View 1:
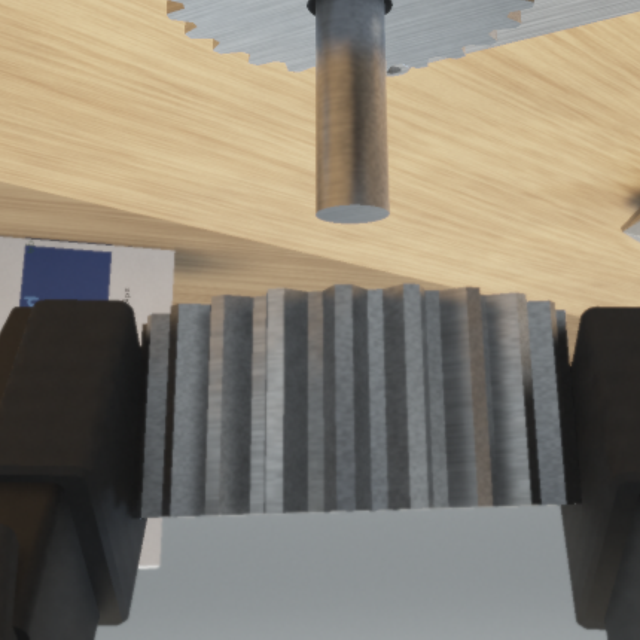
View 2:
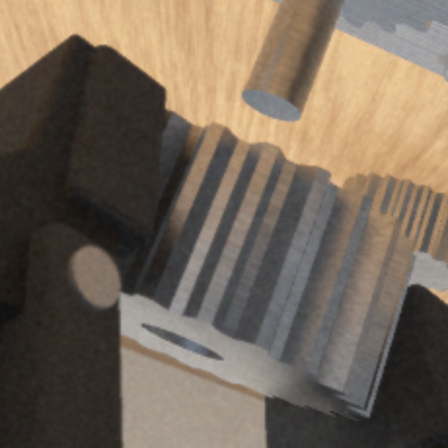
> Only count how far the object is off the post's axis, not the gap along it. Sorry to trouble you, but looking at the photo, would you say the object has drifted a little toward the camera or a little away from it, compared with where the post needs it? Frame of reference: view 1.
toward
